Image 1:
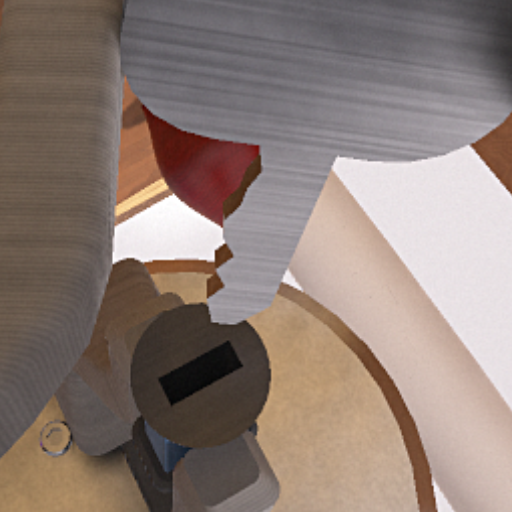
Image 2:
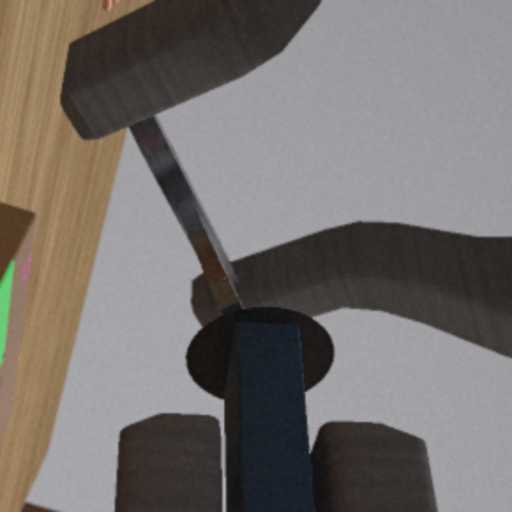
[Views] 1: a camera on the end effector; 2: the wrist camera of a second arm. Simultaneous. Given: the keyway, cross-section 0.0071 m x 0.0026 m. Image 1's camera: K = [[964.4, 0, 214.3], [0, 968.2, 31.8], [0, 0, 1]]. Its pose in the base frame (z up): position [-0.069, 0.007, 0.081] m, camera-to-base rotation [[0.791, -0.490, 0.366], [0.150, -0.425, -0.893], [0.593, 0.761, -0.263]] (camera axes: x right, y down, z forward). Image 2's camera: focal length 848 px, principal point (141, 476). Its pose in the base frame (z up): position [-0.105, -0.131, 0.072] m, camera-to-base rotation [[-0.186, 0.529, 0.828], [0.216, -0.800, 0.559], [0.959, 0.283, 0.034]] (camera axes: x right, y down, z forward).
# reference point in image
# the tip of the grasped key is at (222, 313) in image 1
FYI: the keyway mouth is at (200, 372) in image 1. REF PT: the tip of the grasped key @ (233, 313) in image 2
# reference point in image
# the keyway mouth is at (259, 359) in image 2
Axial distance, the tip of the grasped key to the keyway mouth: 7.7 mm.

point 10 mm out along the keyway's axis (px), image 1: (204, 339)
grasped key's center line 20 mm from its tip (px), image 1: (288, 148)
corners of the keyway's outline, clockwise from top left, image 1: (157, 378), (228, 340), (243, 366), (171, 406)
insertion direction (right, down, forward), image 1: [-0.04, 0.56, 0.83]
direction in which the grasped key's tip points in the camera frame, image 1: [-0.22, 0.76, 0.62]
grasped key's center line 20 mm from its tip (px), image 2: (194, 224)
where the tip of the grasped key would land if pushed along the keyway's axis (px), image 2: (235, 379)
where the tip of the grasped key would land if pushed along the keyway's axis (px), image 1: (218, 341)
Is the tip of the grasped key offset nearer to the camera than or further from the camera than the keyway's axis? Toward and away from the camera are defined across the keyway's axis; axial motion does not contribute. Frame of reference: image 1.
further
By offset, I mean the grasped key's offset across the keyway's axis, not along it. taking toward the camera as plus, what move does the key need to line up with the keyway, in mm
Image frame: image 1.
+3 mm
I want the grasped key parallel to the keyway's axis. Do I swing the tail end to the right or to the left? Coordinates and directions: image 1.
left
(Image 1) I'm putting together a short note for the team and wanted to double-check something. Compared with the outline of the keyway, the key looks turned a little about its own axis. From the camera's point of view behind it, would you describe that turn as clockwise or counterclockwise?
Clockwise
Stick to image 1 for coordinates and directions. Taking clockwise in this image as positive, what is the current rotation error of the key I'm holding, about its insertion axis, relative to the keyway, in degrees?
+29°
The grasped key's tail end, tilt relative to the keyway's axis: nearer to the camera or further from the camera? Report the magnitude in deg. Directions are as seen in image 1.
18° further
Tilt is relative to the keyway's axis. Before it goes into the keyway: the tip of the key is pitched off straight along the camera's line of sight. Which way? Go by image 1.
Toward the lens
